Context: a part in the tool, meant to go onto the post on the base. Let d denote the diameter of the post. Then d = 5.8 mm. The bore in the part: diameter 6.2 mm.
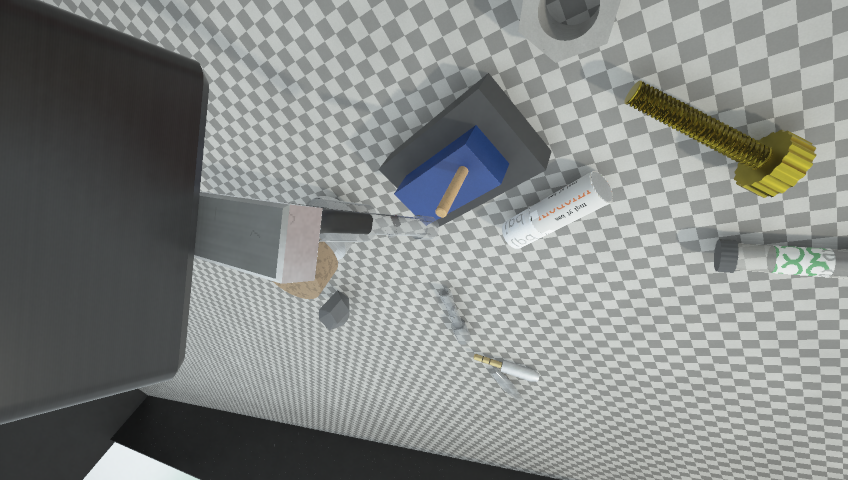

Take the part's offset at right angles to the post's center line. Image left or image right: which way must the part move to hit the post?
Image right
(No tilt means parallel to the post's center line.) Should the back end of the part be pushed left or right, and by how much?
Right, 28°
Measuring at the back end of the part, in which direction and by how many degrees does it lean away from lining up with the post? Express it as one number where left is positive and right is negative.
+28°
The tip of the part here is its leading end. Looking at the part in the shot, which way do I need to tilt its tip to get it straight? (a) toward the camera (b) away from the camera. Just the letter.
a
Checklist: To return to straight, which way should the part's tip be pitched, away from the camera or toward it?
The tip should be pitched 34° toward the camera.
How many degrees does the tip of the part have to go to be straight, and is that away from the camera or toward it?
34°, toward the camera
